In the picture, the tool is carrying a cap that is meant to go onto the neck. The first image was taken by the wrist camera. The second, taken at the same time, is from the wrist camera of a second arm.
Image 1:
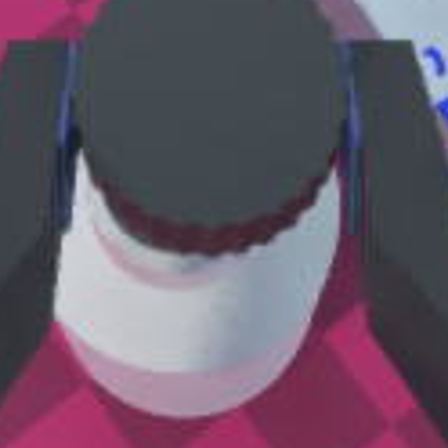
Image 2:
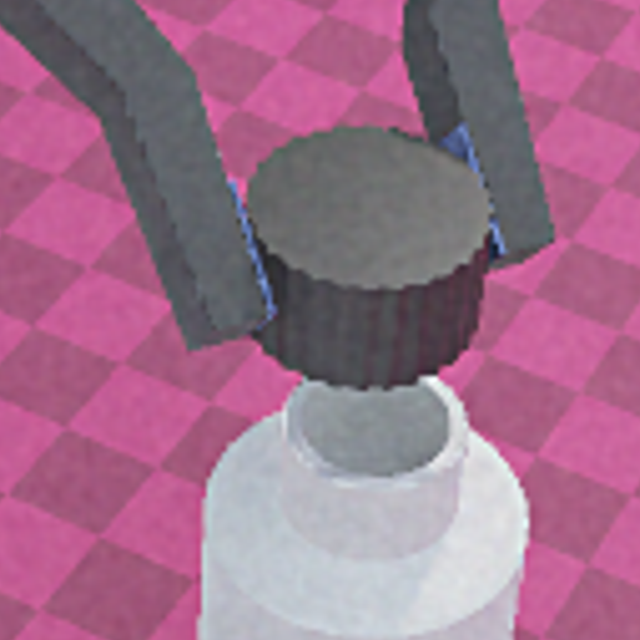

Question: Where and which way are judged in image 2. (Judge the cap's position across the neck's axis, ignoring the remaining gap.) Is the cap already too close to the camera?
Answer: Yes
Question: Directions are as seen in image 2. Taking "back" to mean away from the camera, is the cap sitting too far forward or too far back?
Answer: too far forward
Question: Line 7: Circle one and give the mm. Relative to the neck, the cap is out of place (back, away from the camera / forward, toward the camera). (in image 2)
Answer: Forward, toward the camera, 2.0 mm
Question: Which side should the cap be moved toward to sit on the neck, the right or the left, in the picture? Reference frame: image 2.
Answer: right
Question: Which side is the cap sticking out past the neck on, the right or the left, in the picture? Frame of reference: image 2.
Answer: left
